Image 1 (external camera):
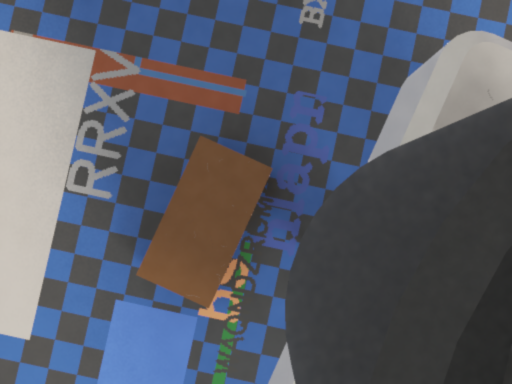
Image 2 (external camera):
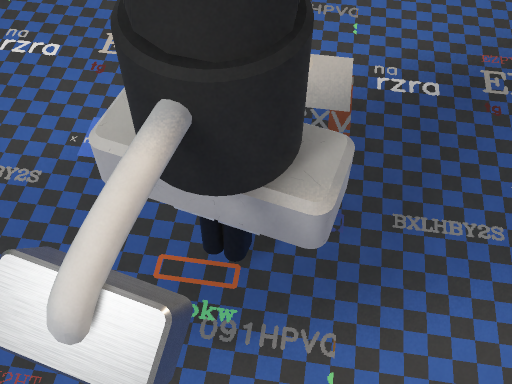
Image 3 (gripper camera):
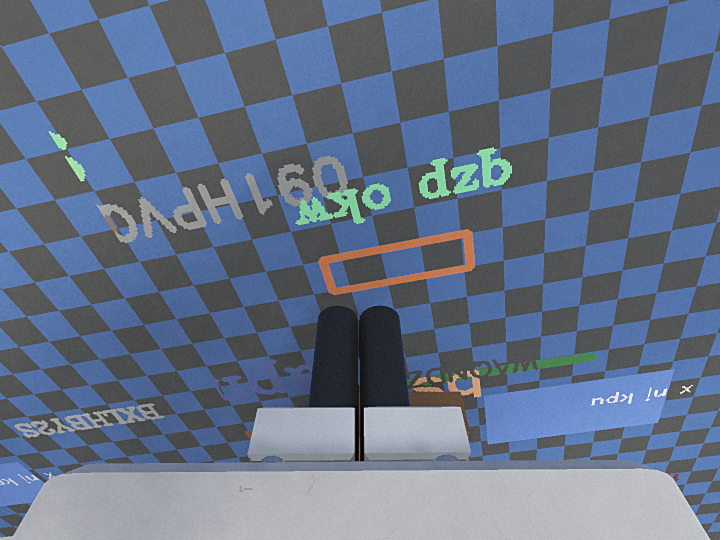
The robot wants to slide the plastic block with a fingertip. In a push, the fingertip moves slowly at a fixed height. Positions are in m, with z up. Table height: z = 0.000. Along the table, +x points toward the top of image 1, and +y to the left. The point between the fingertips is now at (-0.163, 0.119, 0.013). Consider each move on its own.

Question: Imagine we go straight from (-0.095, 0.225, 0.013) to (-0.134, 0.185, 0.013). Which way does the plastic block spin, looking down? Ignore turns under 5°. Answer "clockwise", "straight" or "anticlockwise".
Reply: clockwise

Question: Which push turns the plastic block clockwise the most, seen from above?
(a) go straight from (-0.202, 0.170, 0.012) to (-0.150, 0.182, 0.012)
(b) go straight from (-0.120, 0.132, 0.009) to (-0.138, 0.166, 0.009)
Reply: (a)

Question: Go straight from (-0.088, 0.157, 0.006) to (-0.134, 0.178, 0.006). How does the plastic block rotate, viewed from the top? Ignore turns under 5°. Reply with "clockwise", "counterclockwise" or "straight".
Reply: straight

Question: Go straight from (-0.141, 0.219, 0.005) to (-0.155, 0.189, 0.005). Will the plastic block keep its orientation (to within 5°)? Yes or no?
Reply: No

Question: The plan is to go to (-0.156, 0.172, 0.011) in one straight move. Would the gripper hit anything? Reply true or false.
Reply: true

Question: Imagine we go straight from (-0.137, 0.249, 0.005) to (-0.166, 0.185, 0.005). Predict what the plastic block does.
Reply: It slides, and turns counterclockwise by about 50° (seen from above).

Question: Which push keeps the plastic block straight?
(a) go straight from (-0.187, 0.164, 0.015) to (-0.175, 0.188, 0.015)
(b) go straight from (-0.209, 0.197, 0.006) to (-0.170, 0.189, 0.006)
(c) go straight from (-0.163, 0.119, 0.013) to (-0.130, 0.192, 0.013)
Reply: (b)

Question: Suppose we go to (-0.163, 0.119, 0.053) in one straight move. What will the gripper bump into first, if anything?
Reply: Nothing

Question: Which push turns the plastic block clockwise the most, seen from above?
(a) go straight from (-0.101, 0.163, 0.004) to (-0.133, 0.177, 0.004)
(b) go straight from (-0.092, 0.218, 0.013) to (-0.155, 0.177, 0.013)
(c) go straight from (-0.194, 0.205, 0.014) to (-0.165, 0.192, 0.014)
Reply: (b)

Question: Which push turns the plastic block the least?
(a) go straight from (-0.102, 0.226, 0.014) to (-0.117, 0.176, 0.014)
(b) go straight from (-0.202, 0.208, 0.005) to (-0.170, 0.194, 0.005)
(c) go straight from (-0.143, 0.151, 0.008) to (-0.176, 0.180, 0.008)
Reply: (b)
